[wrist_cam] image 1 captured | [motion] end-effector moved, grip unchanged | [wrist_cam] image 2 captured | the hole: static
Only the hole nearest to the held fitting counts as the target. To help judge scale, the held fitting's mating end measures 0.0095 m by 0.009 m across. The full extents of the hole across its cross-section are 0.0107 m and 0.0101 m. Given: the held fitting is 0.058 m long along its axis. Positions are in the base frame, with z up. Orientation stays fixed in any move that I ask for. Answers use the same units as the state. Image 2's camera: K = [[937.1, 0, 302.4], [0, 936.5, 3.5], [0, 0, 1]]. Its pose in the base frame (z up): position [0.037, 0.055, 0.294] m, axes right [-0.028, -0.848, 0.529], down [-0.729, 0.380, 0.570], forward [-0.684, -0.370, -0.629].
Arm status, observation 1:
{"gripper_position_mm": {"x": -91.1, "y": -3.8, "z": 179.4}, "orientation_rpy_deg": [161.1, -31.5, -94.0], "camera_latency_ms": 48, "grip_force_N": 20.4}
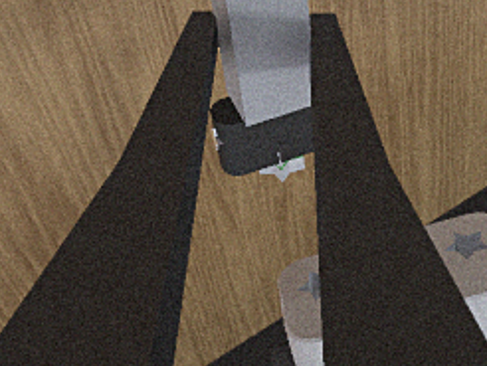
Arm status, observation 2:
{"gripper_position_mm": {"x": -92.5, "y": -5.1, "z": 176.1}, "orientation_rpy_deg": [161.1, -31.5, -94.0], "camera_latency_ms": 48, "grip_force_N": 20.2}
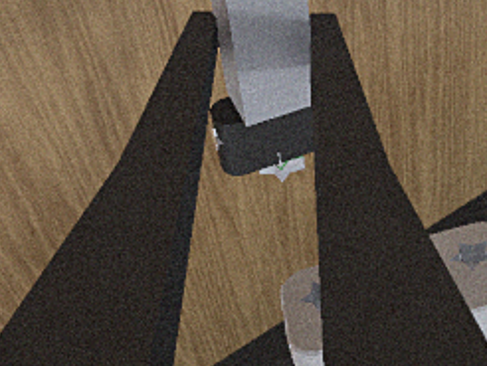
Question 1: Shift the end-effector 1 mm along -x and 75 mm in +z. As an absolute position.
{"x": -93.5, "y": -5.1, "z": 251.1}

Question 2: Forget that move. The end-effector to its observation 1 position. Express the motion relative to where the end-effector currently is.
{"x": 1.4, "y": 1.3, "z": 3.3}
